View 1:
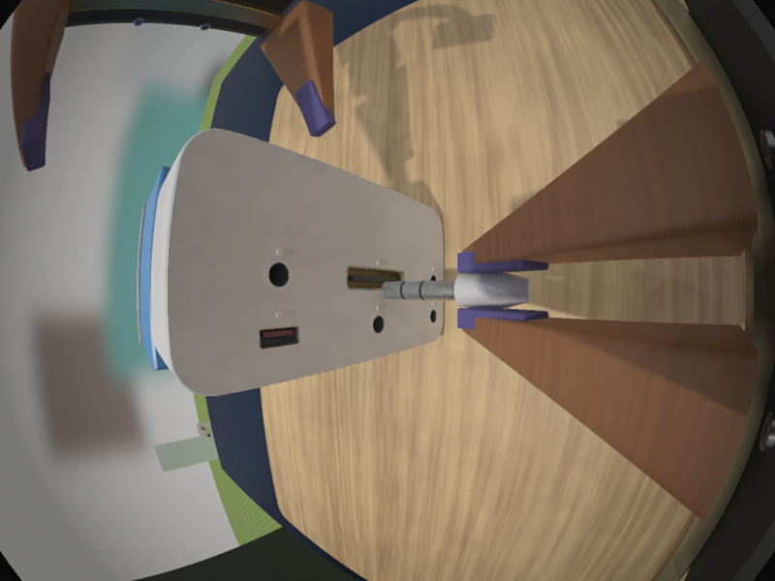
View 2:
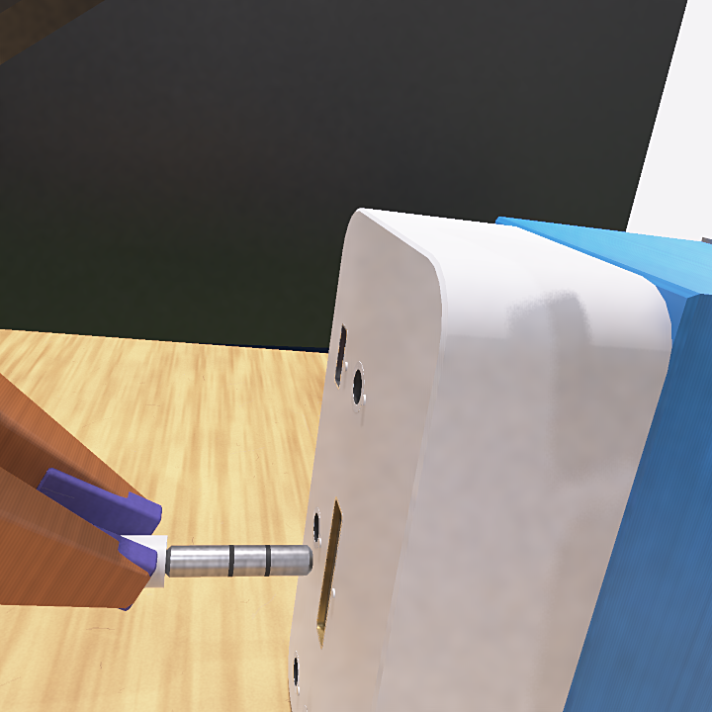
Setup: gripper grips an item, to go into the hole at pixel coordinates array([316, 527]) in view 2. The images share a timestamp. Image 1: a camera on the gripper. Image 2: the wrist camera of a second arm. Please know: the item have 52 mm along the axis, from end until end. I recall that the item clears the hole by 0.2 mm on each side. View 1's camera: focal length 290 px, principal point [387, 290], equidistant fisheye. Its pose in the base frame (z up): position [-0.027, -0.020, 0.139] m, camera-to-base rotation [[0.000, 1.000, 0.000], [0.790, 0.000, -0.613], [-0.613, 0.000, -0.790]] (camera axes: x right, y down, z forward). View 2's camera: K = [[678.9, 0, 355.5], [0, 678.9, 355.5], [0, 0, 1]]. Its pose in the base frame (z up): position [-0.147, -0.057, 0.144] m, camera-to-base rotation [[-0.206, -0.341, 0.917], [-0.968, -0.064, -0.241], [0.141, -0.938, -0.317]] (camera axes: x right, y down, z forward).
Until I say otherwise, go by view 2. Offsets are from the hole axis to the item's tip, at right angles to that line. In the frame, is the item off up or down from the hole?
down

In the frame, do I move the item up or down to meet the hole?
up

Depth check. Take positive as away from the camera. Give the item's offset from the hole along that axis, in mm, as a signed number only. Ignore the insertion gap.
-10.7

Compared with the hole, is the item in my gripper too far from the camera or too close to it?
It's too close to the camera.

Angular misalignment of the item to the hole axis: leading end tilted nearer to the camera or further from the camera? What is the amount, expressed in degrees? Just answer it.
0 degrees
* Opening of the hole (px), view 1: [378, 324]
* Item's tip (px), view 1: [384, 290]
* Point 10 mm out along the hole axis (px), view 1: [400, 326]
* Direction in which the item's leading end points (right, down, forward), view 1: [-0.79, 0.00, 0.61]
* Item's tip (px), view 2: [311, 560]
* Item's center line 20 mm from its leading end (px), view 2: [215, 560]
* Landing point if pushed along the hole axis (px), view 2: [325, 559]
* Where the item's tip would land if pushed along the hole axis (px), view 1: [377, 290]

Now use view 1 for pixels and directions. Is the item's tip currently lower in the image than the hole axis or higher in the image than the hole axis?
Higher
